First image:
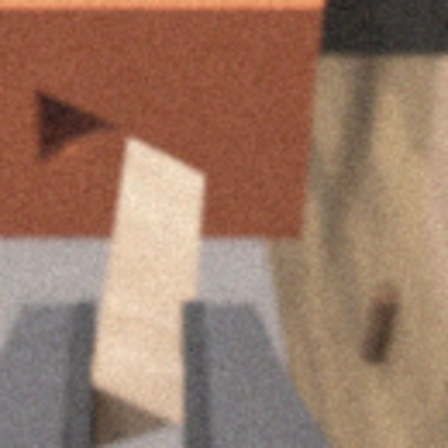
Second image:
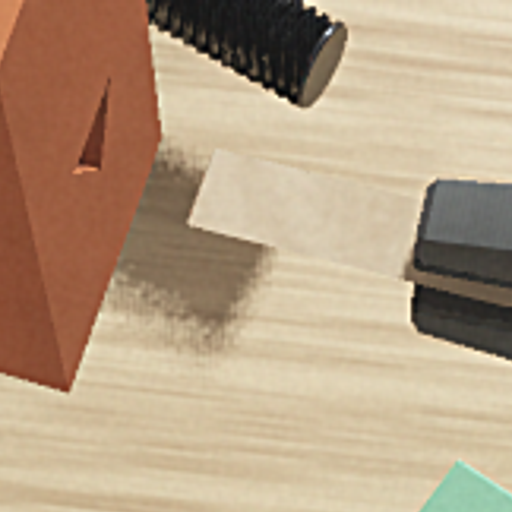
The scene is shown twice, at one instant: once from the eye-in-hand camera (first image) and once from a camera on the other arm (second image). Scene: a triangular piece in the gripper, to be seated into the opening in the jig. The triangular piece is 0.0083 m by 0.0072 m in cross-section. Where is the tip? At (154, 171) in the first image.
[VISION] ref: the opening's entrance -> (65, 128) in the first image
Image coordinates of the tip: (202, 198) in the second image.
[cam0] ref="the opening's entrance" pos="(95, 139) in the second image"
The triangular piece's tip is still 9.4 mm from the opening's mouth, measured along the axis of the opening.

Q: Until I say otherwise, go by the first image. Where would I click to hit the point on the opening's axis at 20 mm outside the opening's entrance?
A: (56, 257)
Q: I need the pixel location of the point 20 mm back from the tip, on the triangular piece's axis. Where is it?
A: (136, 314)
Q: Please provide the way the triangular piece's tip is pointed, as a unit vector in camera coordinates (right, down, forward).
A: [0.09, -0.58, 0.81]
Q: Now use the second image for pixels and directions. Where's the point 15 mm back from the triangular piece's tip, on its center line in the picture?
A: (352, 236)
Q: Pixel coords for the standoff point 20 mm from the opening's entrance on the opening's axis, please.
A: (302, 199)
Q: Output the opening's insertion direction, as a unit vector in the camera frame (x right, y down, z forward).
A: [-0.95, -0.30, 0.06]
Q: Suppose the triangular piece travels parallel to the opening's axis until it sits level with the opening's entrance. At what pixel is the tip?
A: (109, 170)
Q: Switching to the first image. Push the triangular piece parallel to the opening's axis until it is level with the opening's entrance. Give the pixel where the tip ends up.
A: (153, 115)
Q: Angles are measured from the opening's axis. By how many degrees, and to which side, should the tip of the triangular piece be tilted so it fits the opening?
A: 5° to the left
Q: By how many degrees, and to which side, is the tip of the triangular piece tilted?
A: 5° to the right
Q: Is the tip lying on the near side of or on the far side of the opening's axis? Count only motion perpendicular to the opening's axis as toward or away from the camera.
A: Near side
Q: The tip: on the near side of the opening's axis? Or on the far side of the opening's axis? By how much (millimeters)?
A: 2.0 mm to the near side
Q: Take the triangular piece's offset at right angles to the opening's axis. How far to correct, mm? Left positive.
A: 9.0 mm
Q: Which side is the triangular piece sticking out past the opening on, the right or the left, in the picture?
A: right
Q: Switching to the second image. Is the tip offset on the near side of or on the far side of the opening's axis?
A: Far side
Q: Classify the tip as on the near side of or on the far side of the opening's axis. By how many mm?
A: 8.9 mm to the far side
